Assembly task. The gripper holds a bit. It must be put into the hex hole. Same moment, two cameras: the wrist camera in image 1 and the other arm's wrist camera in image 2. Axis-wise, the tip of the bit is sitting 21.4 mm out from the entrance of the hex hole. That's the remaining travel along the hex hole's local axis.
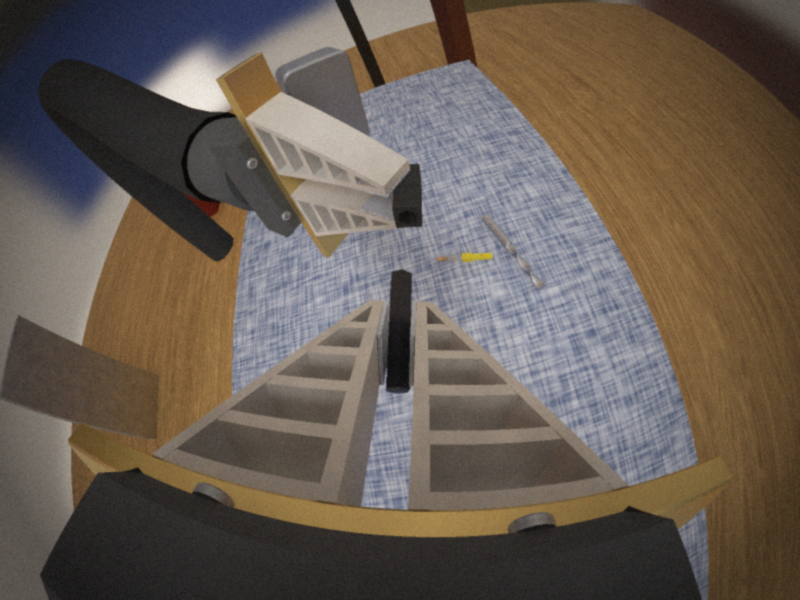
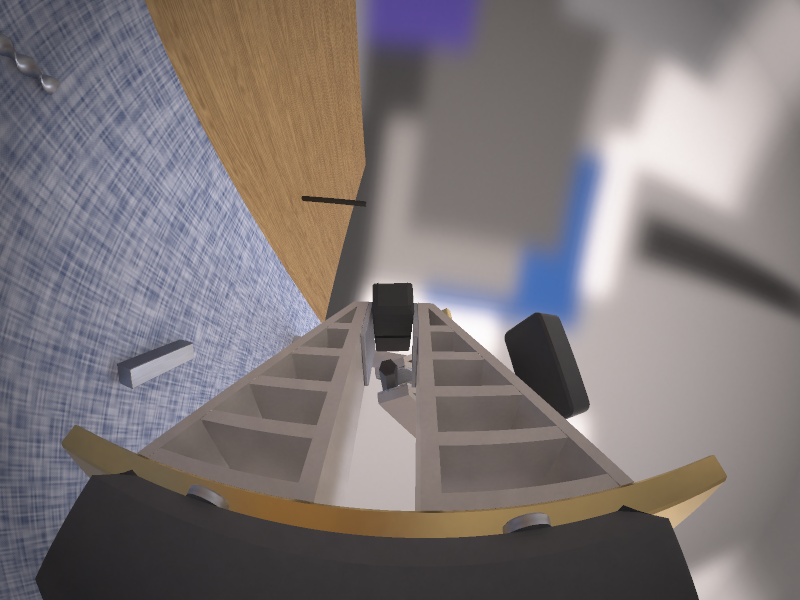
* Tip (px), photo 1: (401, 274)
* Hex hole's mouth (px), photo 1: (407, 217)
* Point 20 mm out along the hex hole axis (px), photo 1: (406, 267)
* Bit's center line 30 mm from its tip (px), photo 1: (398, 371)
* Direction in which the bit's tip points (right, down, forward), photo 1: [0.03, -0.88, 0.47]
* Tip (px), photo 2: (388, 367)
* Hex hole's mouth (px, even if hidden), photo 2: (392, 337)
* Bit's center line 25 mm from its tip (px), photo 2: (390, 386)
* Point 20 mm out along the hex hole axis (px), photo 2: (392, 361)
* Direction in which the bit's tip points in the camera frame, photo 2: [0.00, -0.53, -0.85]
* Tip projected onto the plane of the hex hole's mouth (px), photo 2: (387, 343)
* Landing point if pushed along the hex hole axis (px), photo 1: (402, 221)

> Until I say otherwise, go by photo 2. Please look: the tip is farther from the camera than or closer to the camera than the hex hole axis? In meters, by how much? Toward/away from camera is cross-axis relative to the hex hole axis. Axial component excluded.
Closer, 0.0018 m

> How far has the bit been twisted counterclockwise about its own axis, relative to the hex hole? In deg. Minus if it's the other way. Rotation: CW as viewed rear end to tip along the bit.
-13

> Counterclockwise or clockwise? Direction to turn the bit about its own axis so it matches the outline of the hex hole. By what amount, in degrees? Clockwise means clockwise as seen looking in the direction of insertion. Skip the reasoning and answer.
Counterclockwise, 13°

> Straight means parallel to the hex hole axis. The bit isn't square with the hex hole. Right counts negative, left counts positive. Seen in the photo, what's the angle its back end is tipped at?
-2°

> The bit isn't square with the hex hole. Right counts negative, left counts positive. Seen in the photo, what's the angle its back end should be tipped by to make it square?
2°
